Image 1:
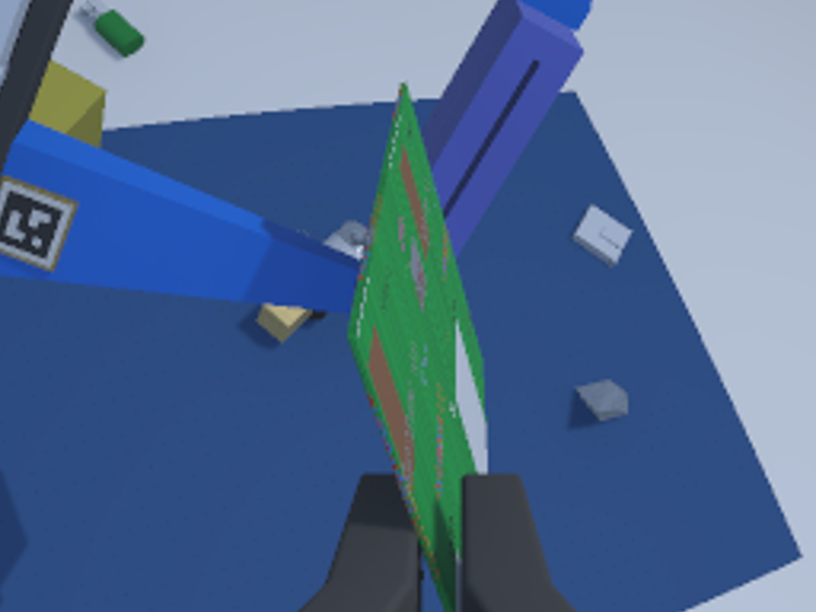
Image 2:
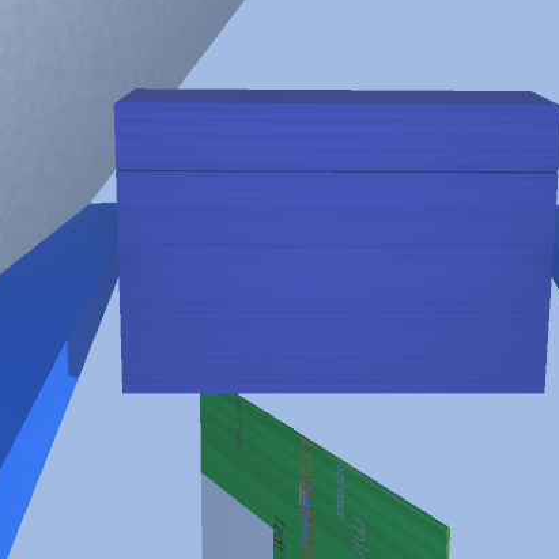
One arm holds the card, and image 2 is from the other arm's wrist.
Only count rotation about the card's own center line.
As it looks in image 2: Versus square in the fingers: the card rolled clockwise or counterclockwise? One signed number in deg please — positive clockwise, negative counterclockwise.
+14

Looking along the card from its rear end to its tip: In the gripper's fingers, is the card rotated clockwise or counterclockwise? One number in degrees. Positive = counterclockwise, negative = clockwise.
+14

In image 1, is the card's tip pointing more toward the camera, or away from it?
away

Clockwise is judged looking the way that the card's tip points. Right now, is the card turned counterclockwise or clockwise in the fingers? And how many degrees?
14° counterclockwise
